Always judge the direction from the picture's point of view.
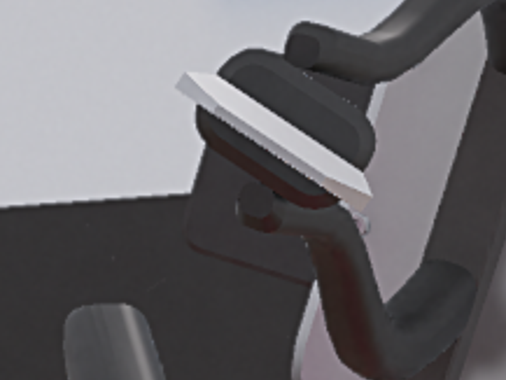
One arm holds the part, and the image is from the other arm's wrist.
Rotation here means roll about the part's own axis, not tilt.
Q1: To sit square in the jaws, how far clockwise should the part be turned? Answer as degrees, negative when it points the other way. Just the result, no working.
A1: -18
